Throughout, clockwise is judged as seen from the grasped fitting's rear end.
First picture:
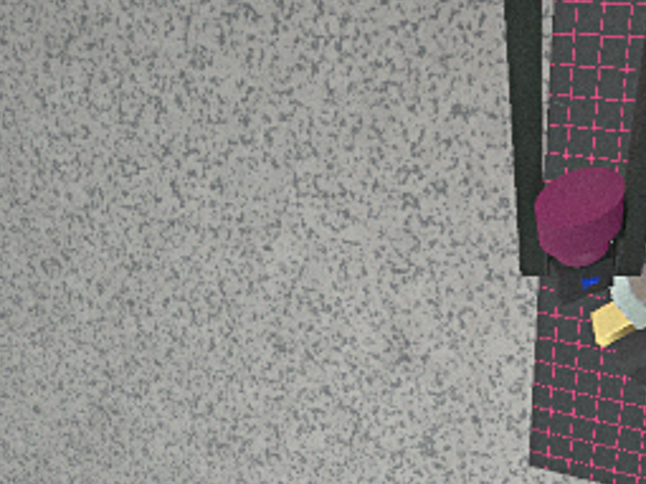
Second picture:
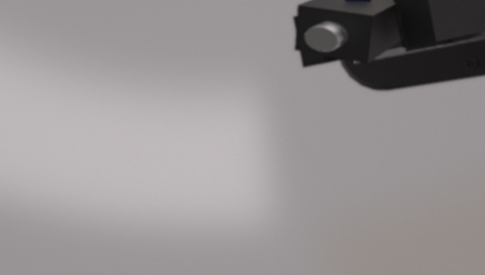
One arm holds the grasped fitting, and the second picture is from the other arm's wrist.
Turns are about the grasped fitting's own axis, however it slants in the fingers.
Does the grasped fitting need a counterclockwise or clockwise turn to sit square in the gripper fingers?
clockwise
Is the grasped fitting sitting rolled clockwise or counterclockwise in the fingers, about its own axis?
counterclockwise
